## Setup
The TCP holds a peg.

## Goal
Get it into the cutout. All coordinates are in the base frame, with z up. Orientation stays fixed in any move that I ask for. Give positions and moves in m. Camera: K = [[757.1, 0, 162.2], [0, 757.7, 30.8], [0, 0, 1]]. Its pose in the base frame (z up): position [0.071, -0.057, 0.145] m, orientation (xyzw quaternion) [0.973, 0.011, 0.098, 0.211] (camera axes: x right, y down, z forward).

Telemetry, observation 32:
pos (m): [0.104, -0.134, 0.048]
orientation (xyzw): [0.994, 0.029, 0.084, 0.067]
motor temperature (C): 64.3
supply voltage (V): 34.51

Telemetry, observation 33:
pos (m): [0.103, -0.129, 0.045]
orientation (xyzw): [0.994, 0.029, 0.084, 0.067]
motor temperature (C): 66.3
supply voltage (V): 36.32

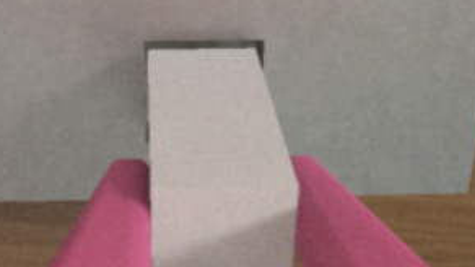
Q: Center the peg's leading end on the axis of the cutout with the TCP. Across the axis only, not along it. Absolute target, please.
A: [0.104, -0.130, 0.045]

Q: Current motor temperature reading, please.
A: 66.3 C
